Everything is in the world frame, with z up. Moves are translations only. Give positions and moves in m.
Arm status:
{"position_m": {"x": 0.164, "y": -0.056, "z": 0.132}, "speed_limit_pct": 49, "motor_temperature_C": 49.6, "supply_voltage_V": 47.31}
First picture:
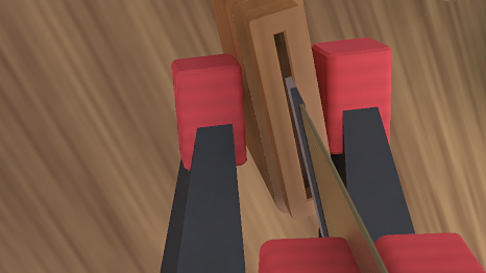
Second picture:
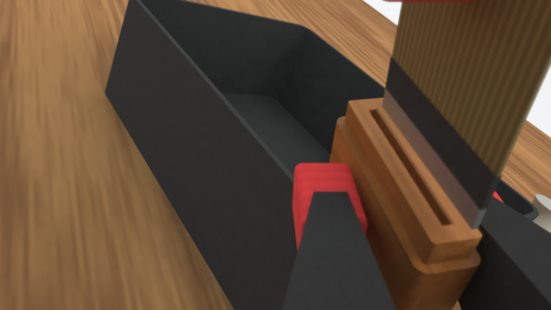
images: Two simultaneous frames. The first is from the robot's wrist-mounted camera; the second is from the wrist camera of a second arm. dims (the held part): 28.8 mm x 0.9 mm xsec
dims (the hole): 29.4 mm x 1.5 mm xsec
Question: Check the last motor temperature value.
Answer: 49.6 C
